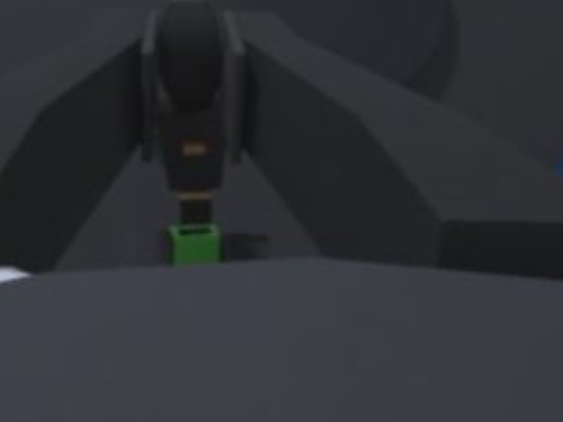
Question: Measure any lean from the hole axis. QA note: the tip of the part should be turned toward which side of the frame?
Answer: Left
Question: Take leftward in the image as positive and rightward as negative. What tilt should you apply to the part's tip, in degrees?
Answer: 3°
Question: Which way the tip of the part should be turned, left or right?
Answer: It should be turned to the left.
